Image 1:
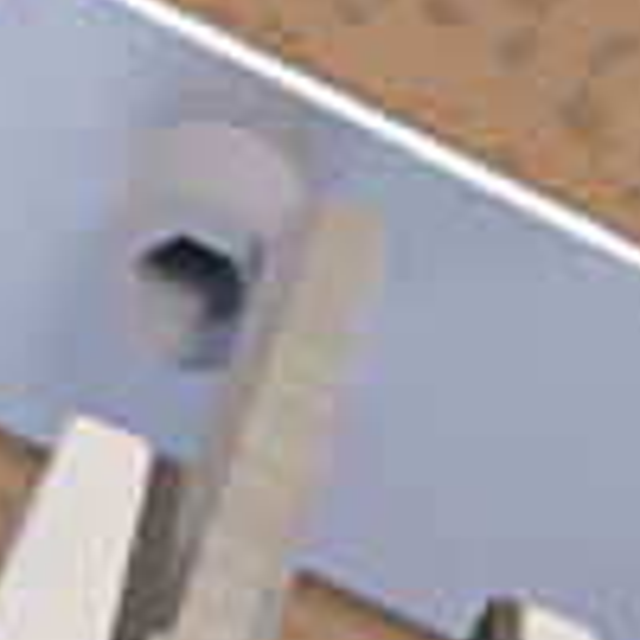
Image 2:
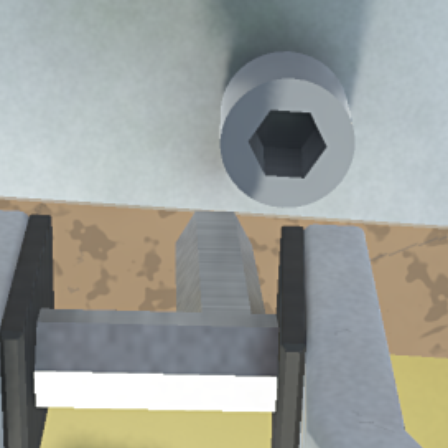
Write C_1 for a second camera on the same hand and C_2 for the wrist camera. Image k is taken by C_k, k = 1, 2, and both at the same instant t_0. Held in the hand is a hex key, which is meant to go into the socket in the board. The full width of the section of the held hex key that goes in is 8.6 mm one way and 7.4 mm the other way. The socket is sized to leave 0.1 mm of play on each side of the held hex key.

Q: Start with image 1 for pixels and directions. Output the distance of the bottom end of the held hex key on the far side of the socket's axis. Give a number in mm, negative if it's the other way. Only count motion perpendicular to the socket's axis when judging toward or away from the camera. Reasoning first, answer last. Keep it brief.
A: Image 1: tip at [338, 238], socket at [187, 285]
Image 2: tip at [213, 242], socket at [287, 144]
Let g be the gap along the axis, d the offset away from image 1's camera, and s the offset to the right in image 1
s ≈ 9.5 mm
In image 1 it looks -6.7 mm out along the axis: 0.55 g + 0.84 d - 0.04 s = -6.7
In image 2 it looks 10.0 mm out along the axis: 0.32 g - 0.95 d = 10.0
Solving: g = 3.0 mm, d = -9.5 mm
Answer: -9.5

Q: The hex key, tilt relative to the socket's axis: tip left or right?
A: Right

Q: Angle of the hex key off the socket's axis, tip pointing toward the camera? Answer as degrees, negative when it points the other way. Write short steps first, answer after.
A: Tip at [338, 238]
30 mm back along its center line: [238, 529]
If it were straight, that would be at [276, 485]
The difference has a component of 56.7 px away from the camera
At about 12.73 px/mm, that's 56.7 / 12.73 = 4.5 mm
Its rear end leans asin(4.5 / 30) = 9° that way, so its tip points toward the camera
Answer: 9
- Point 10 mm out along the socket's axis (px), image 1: [163, 359]
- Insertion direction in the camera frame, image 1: [0.11, -0.63, 0.77]
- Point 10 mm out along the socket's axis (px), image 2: [290, 174]
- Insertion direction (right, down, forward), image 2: [0.00, -0.40, 0.92]
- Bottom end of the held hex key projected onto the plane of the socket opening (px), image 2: [213, 232]
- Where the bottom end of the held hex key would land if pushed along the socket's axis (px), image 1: [343, 216]

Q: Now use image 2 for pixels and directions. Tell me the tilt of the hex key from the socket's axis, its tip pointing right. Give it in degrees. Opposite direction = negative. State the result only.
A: -2
